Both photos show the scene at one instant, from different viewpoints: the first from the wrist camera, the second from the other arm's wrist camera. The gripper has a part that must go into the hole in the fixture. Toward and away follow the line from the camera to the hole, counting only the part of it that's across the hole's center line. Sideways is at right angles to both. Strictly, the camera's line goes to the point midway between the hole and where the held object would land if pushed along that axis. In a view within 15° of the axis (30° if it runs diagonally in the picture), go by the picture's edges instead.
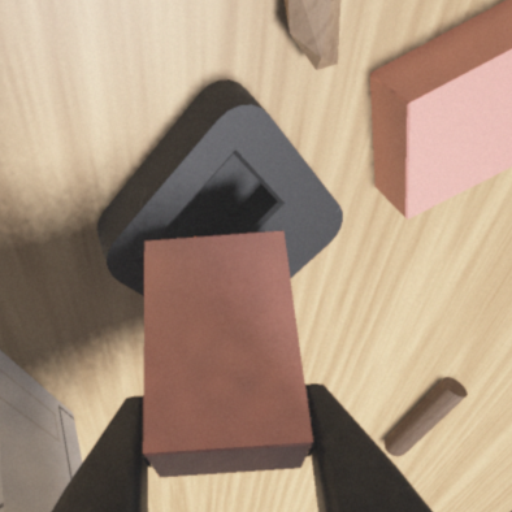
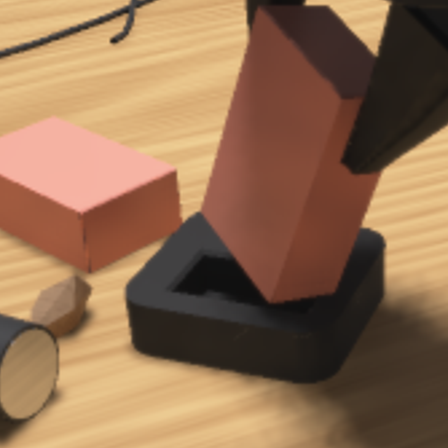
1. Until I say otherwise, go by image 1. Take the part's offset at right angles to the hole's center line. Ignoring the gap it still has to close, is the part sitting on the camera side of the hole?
No
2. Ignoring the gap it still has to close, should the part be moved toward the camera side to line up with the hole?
Yes
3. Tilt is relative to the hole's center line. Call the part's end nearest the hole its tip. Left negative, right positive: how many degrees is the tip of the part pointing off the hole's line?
19°
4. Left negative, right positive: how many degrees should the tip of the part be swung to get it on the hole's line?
-19°
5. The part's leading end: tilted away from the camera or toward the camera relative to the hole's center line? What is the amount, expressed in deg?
7° toward
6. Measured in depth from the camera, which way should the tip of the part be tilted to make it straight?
Away from the camera
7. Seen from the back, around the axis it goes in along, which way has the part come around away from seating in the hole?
Clockwise
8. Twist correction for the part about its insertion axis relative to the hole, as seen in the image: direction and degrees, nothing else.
counterclockwise 37°
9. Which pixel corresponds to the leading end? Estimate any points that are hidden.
[215, 260]
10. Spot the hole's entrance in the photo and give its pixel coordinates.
[210, 232]
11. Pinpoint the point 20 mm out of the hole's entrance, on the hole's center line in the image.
[232, 272]
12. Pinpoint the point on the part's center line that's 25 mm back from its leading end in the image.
[220, 331]
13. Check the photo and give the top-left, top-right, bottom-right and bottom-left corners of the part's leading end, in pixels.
[146, 240], [281, 230], [276, 276], [158, 285]
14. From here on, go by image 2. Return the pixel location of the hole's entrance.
[252, 280]
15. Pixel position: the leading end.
[266, 253]
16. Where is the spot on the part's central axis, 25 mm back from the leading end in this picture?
[291, 178]
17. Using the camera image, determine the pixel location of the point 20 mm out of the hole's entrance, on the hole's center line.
[247, 214]
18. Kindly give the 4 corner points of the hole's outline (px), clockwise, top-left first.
[203, 251], [333, 271], [305, 311], [170, 288]
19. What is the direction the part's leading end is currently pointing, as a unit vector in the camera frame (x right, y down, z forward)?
[-0.32, 0.66, 0.68]
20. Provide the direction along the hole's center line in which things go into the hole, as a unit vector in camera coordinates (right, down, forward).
[0.01, 0.77, 0.63]
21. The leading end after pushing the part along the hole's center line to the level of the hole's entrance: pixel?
[267, 277]
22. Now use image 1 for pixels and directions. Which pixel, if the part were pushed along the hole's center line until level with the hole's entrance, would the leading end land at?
[208, 245]
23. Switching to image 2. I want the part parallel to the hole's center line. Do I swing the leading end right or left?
right
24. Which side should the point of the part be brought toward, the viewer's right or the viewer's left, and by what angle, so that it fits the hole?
The viewer's right, 18°
